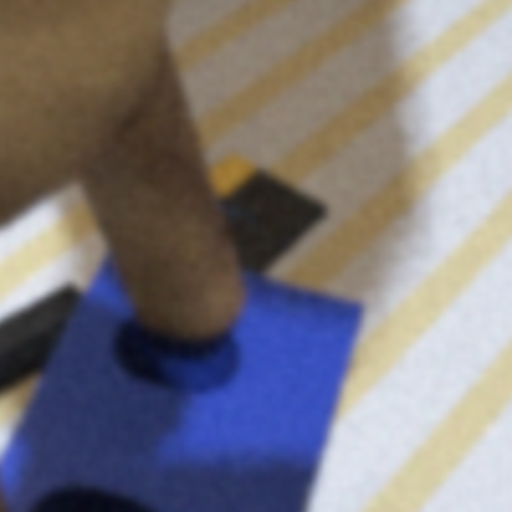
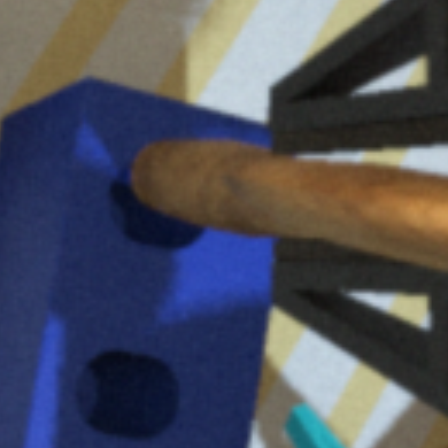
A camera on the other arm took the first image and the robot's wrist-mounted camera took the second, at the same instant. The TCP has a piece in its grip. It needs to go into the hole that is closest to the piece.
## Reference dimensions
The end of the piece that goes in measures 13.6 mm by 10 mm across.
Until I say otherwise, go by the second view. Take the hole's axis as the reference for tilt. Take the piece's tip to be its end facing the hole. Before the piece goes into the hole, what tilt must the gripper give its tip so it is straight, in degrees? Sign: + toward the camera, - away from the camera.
+16.1°

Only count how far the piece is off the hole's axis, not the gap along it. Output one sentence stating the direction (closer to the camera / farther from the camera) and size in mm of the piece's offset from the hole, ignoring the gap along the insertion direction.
The piece is 2.5 mm farther from the camera.

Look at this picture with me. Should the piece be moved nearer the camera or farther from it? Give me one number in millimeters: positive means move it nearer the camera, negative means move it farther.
+2.5 mm

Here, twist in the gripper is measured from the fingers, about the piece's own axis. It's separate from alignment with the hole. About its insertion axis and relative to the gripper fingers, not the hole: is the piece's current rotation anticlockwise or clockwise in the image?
clockwise

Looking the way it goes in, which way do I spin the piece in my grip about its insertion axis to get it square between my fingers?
Counterclockwise

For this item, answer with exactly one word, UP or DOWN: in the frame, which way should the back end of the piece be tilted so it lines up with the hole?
UP

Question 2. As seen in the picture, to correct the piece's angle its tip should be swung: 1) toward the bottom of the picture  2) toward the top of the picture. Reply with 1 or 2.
1

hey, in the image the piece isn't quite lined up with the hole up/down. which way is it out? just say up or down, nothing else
up
